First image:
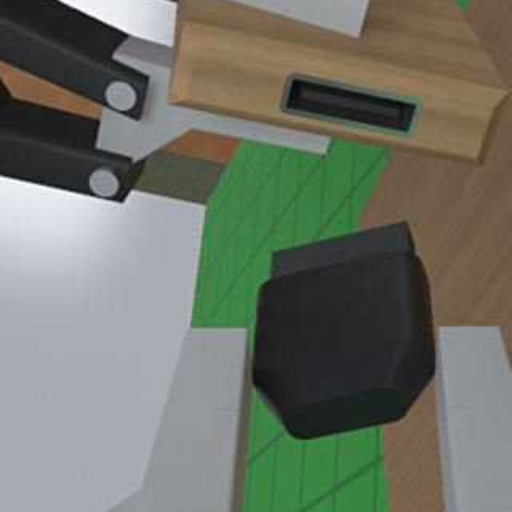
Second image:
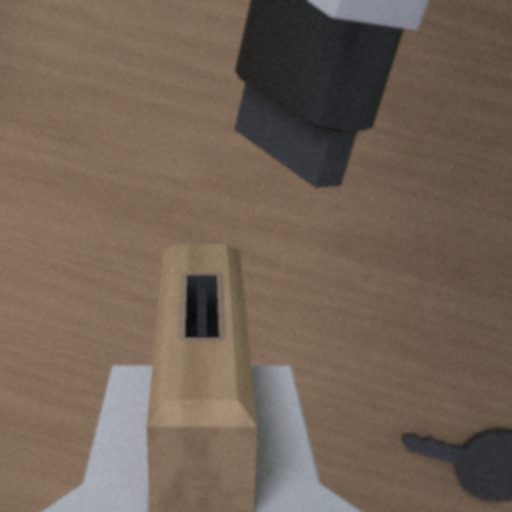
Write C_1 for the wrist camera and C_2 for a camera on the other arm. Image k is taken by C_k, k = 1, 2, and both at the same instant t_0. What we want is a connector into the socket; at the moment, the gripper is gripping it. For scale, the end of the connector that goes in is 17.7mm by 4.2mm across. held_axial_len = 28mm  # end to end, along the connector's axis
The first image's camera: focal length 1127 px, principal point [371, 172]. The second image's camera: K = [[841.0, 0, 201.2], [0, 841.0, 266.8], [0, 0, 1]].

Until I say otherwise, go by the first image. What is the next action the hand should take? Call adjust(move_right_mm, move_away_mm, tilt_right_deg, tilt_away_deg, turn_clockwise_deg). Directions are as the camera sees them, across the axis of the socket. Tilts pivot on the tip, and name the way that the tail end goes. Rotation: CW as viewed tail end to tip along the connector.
adjust(5.3, -9.1, 8, -9, 32)

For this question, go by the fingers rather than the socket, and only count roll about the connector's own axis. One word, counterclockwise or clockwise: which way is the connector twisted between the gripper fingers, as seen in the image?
counterclockwise

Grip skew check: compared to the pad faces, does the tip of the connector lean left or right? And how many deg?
0.0 degrees

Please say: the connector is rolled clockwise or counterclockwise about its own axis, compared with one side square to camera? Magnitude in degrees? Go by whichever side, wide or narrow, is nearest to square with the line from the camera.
Counterclockwise, 16.7 degrees
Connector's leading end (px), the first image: [343, 246]
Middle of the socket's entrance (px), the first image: [351, 105]
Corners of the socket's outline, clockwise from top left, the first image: [292, 78], [417, 104], [408, 132], [285, 107]
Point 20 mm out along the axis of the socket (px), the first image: [368, 169]
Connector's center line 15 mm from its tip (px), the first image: [343, 331]
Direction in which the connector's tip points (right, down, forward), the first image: [-0.02, -0.60, 0.80]
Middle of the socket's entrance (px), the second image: [202, 304]
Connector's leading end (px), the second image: [284, 157]
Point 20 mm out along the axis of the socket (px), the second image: [202, 168]
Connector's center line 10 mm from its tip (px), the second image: [305, 81]
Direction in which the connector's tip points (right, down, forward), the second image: [-0.20, 0.86, 0.48]
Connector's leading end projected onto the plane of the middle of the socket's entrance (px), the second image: [278, 306]
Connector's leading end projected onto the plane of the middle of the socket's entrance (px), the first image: [328, 170]
